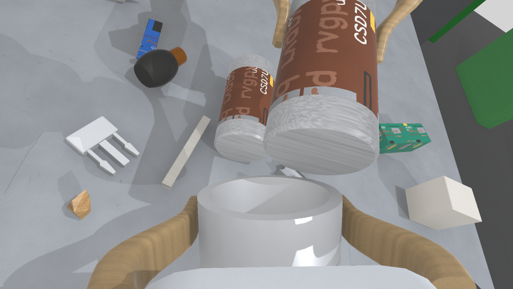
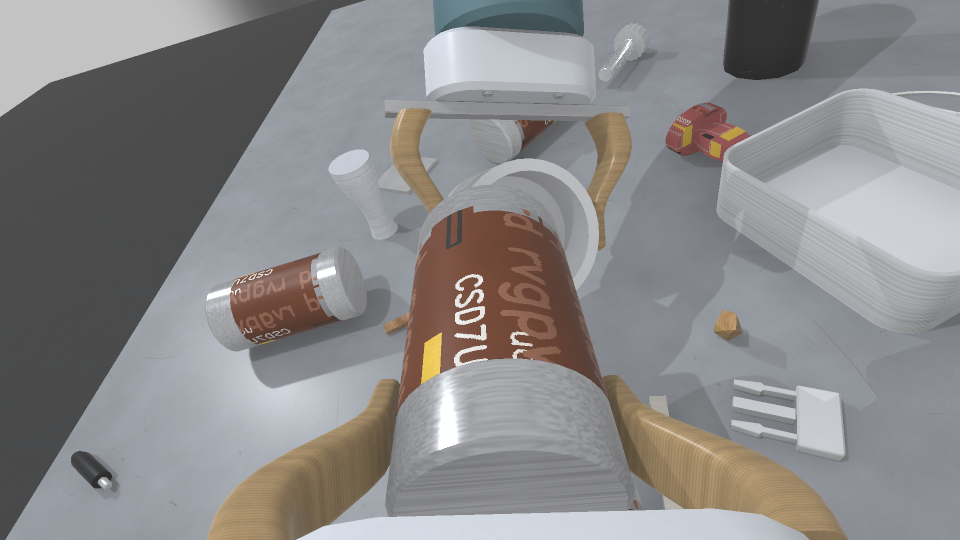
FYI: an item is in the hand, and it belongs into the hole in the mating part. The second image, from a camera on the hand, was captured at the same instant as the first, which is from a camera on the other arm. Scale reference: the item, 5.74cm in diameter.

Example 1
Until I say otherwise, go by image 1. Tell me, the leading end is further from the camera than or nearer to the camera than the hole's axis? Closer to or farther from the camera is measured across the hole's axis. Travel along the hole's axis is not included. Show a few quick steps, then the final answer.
Image 1: leading end at [317, 155], hole at [268, 191]
Image 2: leading end at [488, 245], hole at [530, 236]
Let g be the gap along the axis, d the offset away from image 1's camera, and s the offset to the right in image 1
s ≈ 24.4 mm
In image 1 it looks 18.1 mm out along the axis: 0.96 g + 0.29 d - 0.03 s = 18.1
In image 2 it looks 4.6 mm across the axis (down is positive): 1.0 d - 0.07 s = 4.6
Solving: g = 17.7 mm, d = 6.3 mm
Answer: further
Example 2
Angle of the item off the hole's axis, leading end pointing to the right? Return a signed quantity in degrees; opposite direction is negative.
-7
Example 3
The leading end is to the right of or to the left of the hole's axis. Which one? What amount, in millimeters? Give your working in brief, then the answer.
Leading end at [317, 155], hole at [268, 191]
Gap along the axis ≈ 17.7 mm
Pushed straight in, it lands at [316, 189]
Its miss has a component of 48.0 px to the right
Scale that way ≈ 1.97 px/mm
Offset = 48.0 / 1.97 = 24.4 mm
Answer: 24.4 mm right
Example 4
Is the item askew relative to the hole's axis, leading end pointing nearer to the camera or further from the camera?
nearer
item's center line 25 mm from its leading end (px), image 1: [321, 115]
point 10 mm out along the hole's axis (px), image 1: [268, 172]
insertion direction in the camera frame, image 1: [0.01, 0.99, 0.11]
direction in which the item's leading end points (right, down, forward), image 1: [-0.19, 0.88, -0.43]
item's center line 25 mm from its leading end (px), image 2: [491, 283]
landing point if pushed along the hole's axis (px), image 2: [477, 243]
